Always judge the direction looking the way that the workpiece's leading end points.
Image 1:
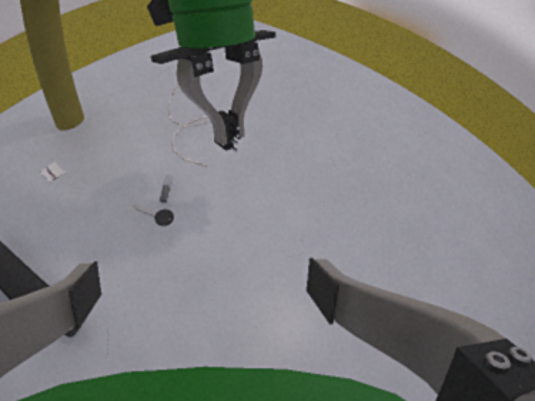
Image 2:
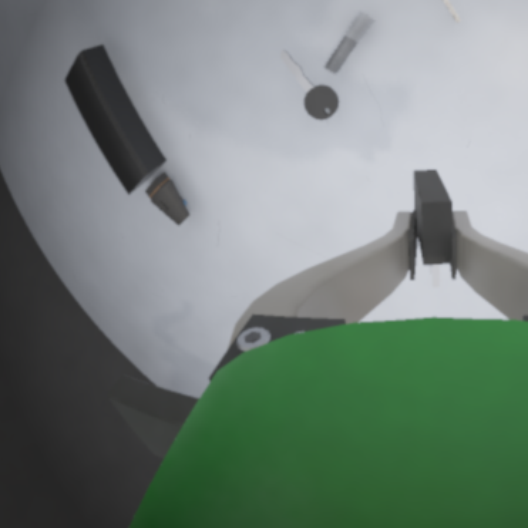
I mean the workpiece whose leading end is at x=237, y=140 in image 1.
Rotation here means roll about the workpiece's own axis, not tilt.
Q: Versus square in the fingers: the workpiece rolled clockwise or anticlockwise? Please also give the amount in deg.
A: 7° anticlockwise
